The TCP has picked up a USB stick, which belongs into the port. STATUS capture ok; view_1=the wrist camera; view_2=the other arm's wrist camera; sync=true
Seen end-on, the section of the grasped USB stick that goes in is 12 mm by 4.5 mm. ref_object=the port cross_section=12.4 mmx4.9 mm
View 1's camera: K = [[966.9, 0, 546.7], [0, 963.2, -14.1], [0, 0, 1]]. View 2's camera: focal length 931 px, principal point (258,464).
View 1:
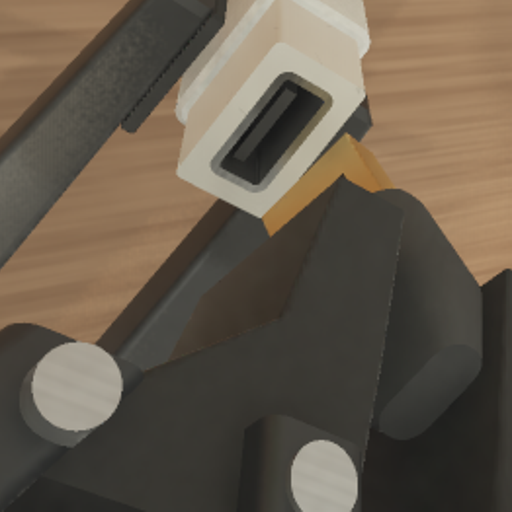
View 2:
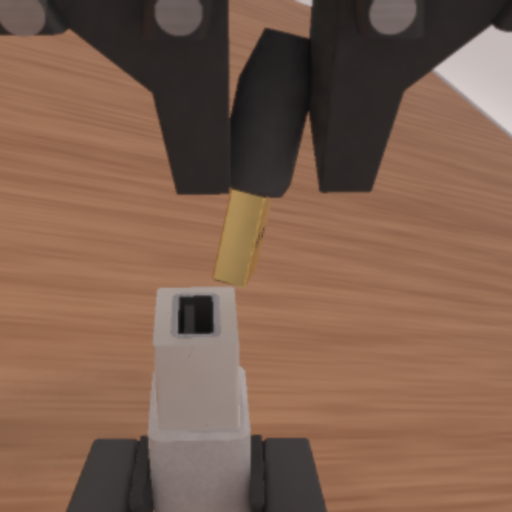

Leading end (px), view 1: (317,184)
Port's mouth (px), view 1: (271,133)
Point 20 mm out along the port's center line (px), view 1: (267,246)
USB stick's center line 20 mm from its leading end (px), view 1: (385,307)
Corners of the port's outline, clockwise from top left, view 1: (286,77), (326,100), (257,186), (217,165)
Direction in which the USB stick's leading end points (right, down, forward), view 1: [-0.48, -0.37, 0.80]
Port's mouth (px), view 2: (195,314)
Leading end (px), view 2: (234,274)
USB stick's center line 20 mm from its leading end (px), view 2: (268,121)
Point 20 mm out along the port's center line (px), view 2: (190,169)
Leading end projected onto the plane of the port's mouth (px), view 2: (235,313)
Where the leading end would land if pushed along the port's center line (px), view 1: (316,155)

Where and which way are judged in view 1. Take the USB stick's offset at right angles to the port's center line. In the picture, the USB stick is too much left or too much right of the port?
Too much right

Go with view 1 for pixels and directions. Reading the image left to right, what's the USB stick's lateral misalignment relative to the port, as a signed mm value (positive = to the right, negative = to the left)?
+4.6 mm

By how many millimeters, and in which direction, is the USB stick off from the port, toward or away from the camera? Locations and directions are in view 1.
3.0 mm away from the camera

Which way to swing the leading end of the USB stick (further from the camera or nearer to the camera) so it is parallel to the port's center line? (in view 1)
Further

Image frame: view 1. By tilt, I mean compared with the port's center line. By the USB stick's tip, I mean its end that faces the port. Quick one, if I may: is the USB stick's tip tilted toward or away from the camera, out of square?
Toward

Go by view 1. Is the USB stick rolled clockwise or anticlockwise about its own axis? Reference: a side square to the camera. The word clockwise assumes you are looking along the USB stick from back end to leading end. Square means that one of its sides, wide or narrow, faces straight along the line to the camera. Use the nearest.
Anticlockwise

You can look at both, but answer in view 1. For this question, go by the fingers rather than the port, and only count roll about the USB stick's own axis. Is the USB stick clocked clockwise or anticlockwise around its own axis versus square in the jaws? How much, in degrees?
Clockwise, 11 degrees

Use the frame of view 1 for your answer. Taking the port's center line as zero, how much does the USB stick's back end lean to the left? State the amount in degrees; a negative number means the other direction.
-15

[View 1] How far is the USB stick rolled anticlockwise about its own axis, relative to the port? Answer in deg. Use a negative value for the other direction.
-11

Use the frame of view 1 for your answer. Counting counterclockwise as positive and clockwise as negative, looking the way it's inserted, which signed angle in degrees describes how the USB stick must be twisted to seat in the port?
11°
